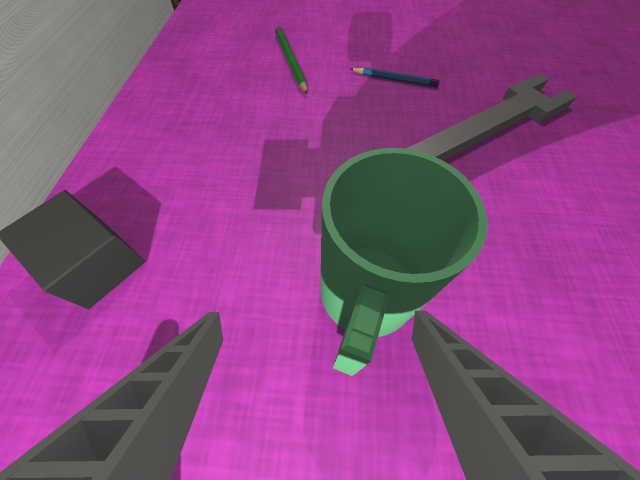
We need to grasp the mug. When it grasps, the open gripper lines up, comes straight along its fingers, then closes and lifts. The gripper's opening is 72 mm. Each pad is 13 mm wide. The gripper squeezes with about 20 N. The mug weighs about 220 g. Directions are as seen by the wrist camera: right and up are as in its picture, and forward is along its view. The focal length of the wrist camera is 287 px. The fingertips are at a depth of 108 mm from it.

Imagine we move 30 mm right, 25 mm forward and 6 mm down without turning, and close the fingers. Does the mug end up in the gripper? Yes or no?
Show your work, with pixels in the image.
Open fingertips: [304, 323] and [460, 322]
Their height above the table: 71 mm
Way in: clear.
The fingers overlap it by 26 mm from their tips.
Width at the pads: 14 mm
Once gripped, the pads press on it head-on.
Weight: about 220 g
Center of mass: [375, 271]
The pads can hold that.
Answer: Yes
